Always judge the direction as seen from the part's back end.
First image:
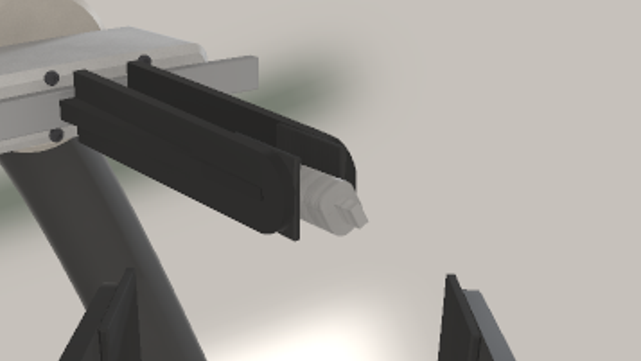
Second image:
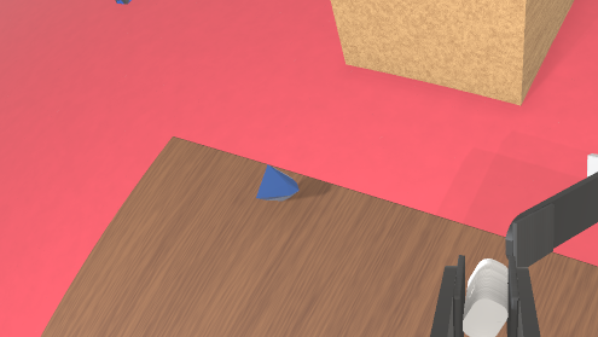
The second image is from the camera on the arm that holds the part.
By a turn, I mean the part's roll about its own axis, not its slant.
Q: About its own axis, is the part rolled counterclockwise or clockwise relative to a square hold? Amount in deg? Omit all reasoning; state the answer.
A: 27.8° clockwise
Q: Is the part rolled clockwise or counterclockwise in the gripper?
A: Clockwise
